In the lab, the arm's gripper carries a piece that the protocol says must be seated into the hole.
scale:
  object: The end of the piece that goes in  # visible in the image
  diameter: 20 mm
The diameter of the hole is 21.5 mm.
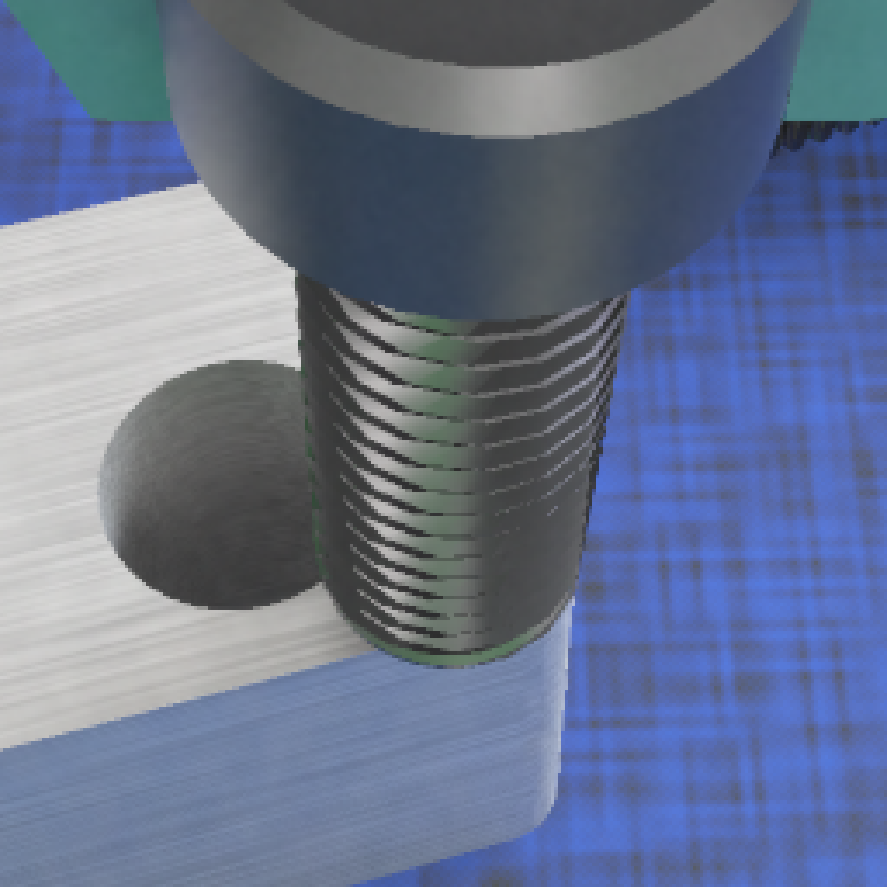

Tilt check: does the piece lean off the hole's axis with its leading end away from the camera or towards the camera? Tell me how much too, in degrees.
1 degree away
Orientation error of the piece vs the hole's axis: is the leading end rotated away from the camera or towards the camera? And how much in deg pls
1 degree away
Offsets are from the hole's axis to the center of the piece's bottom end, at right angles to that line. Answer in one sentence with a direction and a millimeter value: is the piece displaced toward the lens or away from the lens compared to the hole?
It is displaced 10 mm toward the lens.
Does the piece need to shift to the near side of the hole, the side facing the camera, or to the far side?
far
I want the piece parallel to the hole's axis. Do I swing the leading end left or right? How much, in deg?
2 degrees right
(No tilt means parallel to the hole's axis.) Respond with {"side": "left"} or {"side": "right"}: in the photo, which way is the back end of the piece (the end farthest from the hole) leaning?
{"side": "right"}
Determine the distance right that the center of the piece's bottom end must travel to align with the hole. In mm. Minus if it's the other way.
-15
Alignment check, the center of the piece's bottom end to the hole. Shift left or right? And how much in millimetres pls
15 mm left
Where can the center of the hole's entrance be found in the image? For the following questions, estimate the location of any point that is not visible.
(238,481)
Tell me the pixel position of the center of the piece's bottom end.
(448,546)
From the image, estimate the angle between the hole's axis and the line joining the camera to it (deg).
27
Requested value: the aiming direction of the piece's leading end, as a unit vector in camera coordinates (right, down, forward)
[-0.06, 0.51, 0.86]
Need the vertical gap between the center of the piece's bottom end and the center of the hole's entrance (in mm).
5
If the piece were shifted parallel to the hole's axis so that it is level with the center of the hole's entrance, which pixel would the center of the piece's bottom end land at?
(449,575)
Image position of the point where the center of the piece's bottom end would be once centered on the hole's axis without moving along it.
(232,450)
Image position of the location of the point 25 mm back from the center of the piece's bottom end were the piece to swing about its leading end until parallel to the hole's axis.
(443,378)
